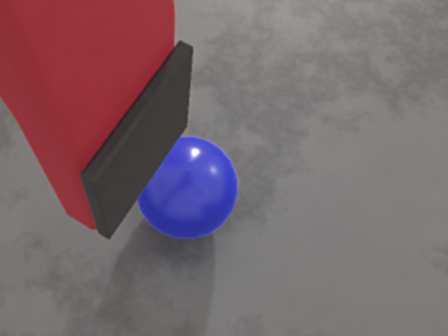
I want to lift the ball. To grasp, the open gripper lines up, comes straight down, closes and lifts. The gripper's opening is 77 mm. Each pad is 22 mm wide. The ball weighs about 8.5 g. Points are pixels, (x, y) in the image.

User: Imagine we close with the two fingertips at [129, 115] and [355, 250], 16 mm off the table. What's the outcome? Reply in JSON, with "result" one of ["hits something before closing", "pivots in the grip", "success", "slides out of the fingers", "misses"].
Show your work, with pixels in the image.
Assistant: Way in: clear.
The fingers overlap it by 14 mm from their tips.
Width at the pads: 29 mm
Once gripped, the pads press on it about 10° from head-on.
Weight: about 8.5 g
Center of mass: [186, 187], 7 mm horizontally from the middle of where it's gripped
The pads can hold that.
Answer: {"result": "success"}
